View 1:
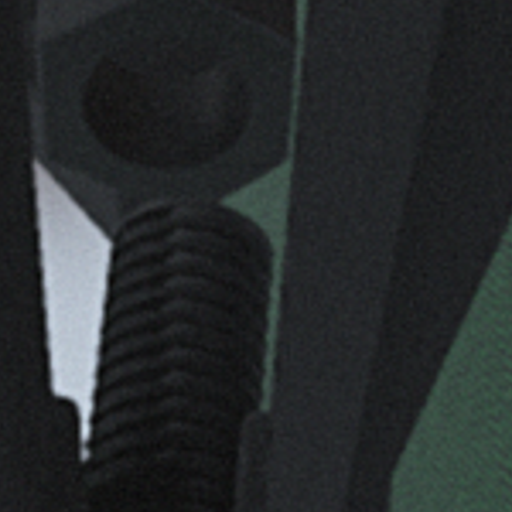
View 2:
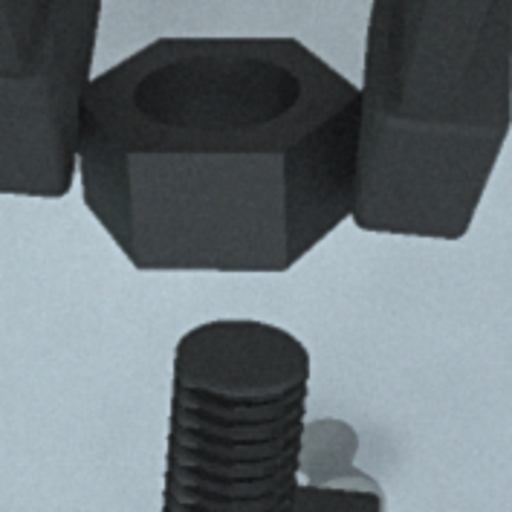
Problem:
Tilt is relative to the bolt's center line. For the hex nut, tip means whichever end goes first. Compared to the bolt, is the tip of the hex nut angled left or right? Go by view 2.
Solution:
Right.
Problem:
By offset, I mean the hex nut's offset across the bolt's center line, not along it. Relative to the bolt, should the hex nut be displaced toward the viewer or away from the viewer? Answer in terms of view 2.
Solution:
Away from the viewer
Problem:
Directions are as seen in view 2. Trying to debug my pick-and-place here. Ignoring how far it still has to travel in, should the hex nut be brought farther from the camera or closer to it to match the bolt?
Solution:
Farther
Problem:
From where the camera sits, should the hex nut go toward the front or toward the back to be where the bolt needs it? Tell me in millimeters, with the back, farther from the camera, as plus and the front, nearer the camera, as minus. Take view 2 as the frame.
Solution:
+3 mm
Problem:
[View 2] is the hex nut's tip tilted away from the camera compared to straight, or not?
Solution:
yes
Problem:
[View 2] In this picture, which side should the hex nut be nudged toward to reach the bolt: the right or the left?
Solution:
It should be nudged toward the right.
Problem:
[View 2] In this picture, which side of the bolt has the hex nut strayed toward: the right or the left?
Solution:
It has strayed toward the left.
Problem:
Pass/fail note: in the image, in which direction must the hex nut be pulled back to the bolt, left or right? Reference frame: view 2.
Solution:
Right
